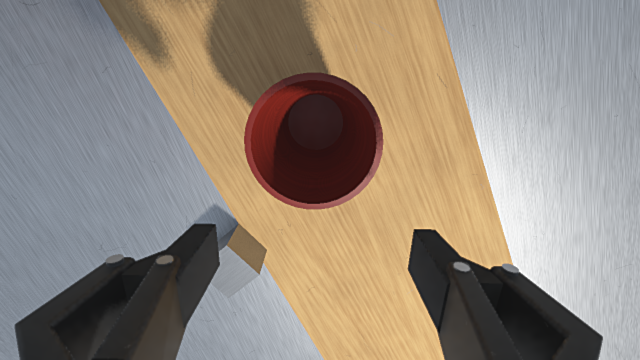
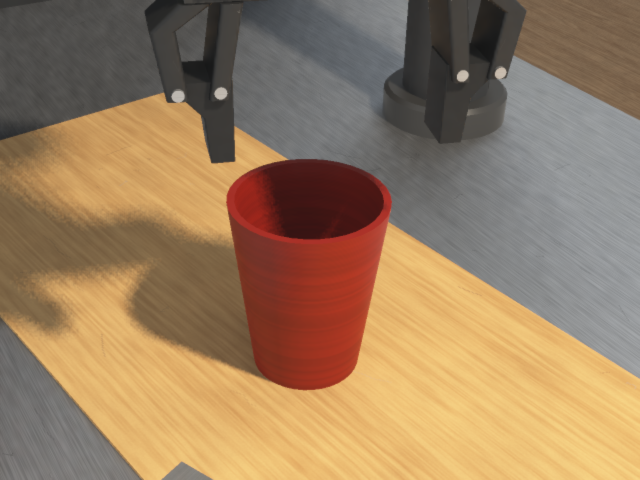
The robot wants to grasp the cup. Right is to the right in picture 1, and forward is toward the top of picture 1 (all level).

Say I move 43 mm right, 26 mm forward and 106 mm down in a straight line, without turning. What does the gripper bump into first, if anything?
The cup
